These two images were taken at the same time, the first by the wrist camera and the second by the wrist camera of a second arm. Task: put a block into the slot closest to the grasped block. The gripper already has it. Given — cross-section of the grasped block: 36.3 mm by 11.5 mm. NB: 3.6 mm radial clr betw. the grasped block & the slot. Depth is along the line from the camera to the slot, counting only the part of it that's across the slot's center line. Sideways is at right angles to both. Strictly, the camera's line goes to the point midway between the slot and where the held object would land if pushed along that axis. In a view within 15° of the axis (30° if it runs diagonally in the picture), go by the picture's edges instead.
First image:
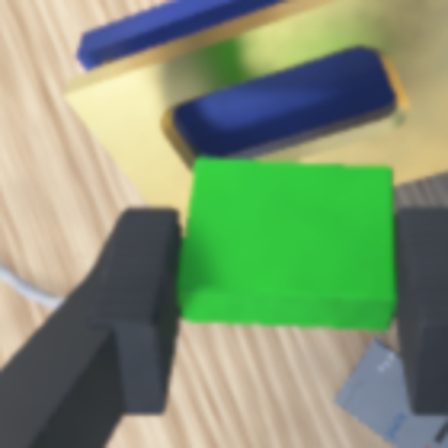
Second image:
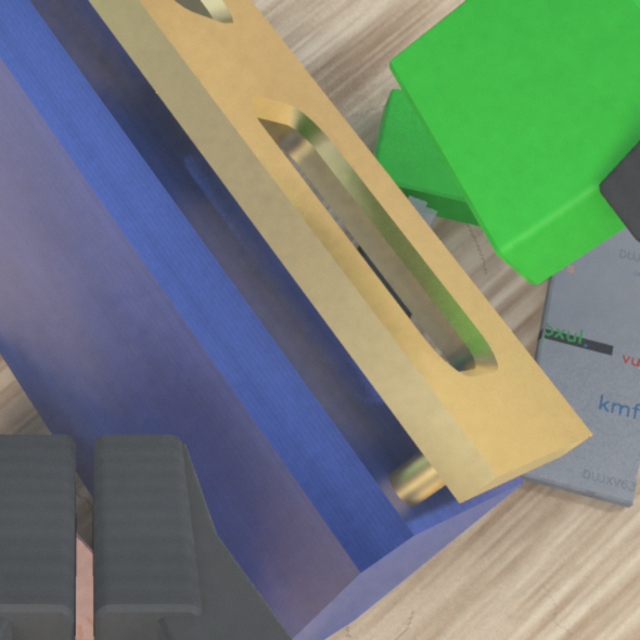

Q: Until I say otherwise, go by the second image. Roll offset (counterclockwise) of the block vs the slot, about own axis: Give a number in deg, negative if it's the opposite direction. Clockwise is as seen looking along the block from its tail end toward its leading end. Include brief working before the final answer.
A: Across its leading end, its midline runs from [406, 83] to [513, 269]
Matched to the slot, that would run from [385, 67] to [531, 281]
So it's rolled about 23° clockwise
Final answer: -23
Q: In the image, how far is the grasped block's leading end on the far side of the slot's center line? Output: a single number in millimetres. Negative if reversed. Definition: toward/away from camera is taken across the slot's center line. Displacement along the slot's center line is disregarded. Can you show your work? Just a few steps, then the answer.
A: The second image: leading end at [456, 171], slot at [374, 231]
The first image: leading end at [293, 179], slot at [283, 118]
Let g be the gap along the axis, d the offset away from the second image's camera, and s the offset downward in the second image
s ≈ 1.2 mm
In the second image it looks 12.9 mm out along the axis: 0.97 g + 0.25 d = 12.9
In the first image it looks 2.1 mm across the axis (right is positive): 0.63 d - 0.78 s = 2.1
Solving: g = 12.1 mm, d = 4.8 mm
Final answer: 4.8
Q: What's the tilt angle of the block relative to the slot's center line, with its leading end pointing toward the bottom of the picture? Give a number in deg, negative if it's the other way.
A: -5
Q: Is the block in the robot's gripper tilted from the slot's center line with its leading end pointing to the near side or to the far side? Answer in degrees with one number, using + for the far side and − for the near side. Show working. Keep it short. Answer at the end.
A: If it were straight, the block would be seen about 80° from end-on
It's seen about 82° from end-on
Its tail end leans 82 - 80 = 2° to the far side, so its leading end points to the near side
Final answer: -2
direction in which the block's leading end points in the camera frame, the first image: [0.05, -0.79, 0.62]
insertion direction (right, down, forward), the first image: [0.01, -0.73, 0.69]
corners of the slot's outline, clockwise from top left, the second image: [250, 102], [308, 117], [495, 358], [451, 365]
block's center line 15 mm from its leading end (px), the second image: [558, 97]
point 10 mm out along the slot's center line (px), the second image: [432, 180]
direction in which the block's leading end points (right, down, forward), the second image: [-0.72, 0.53, 0.46]
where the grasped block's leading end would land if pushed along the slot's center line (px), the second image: [386, 232]
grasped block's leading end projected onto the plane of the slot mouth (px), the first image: [294, 136]
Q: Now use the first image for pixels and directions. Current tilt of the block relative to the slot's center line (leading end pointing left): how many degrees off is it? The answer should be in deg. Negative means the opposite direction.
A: -2
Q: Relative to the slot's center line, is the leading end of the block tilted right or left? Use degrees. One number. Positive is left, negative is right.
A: -2
